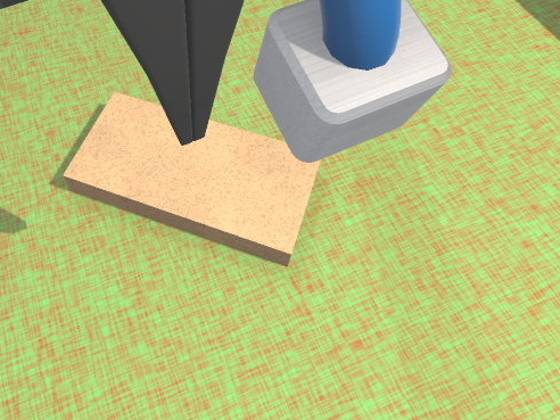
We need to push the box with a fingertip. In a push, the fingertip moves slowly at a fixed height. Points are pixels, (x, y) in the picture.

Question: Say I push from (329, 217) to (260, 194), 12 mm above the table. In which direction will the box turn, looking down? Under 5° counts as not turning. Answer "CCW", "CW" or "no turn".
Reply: no turn
